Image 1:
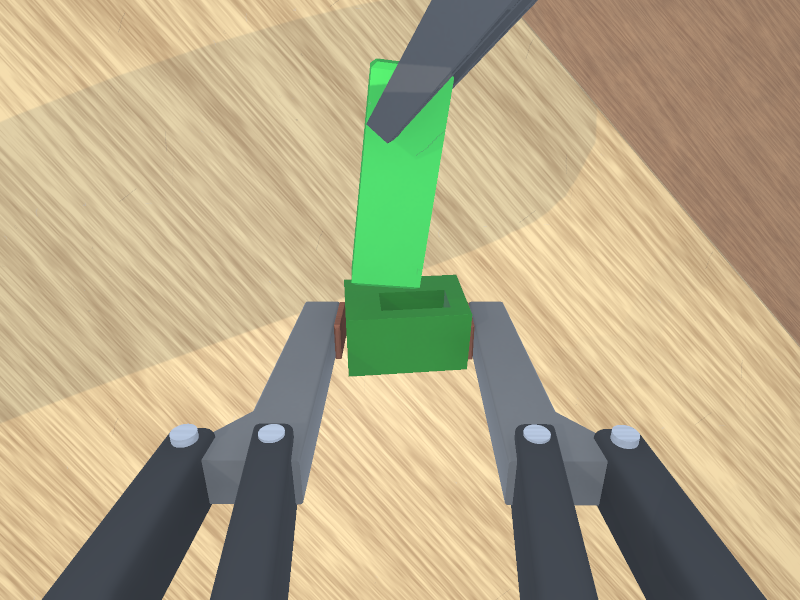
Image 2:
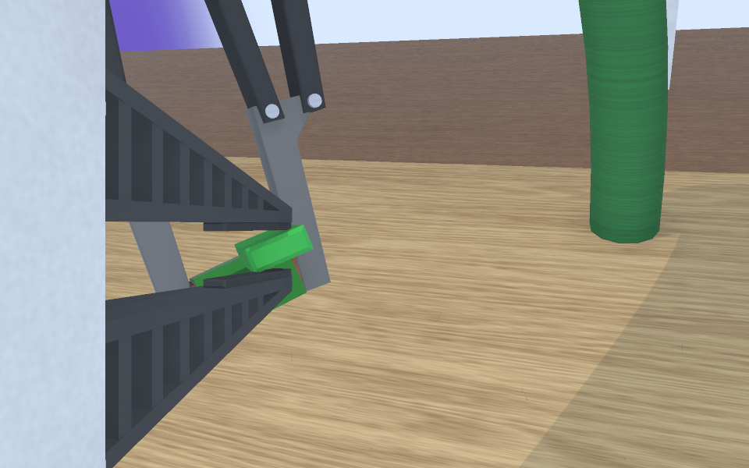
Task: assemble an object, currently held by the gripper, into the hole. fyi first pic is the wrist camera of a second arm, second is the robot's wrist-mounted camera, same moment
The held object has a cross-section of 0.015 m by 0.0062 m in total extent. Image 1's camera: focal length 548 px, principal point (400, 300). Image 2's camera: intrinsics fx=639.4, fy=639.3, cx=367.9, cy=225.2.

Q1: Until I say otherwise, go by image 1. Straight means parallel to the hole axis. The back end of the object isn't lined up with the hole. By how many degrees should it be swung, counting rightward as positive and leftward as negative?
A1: -6°
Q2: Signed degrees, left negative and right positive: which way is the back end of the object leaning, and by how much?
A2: +6°
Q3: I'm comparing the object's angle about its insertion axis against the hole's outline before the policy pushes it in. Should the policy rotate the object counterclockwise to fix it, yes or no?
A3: Yes.
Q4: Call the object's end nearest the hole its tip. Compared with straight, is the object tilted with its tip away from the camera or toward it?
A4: It's tilted with its tip toward the camera.
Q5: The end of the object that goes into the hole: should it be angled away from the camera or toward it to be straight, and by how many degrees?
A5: Away from the camera, 2°
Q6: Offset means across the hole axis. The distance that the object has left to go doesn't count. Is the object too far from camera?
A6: No
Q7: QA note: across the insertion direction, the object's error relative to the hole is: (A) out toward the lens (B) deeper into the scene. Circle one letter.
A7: A
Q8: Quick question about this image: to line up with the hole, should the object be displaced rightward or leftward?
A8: It should be displaced rightward.
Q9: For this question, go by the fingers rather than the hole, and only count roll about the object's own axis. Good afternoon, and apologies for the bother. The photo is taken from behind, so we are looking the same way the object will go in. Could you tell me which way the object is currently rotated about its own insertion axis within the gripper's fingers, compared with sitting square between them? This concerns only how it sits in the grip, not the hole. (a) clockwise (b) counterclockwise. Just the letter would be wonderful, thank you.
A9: b
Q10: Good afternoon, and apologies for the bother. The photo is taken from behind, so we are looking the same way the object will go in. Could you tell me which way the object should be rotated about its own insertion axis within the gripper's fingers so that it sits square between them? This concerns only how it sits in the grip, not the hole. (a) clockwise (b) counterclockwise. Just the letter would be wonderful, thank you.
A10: a
